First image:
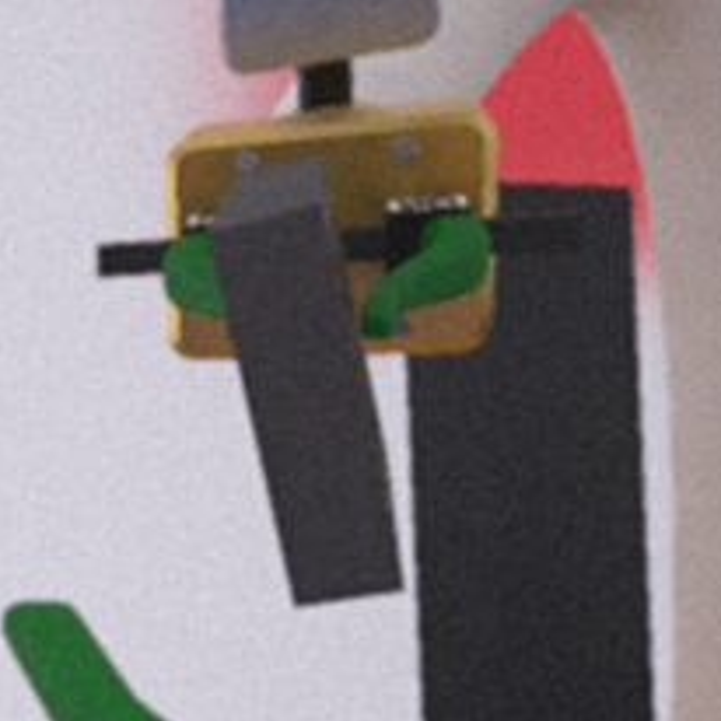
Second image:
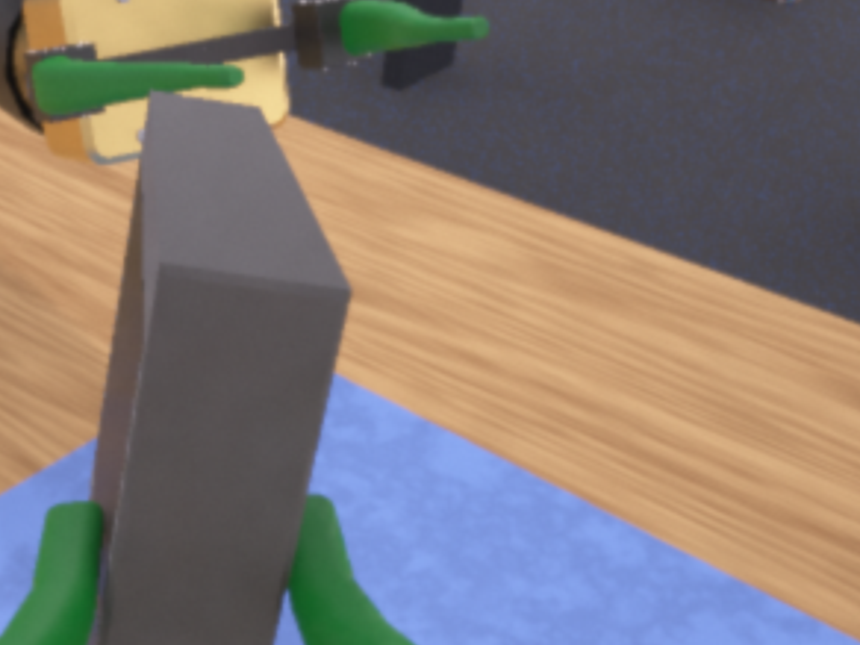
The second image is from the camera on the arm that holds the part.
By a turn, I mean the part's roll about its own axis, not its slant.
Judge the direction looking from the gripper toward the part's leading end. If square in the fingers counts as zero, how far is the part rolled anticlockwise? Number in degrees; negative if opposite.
-11.4
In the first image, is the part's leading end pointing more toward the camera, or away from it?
toward
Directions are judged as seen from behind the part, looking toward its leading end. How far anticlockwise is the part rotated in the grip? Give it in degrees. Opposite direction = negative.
-11.4
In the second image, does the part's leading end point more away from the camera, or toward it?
away
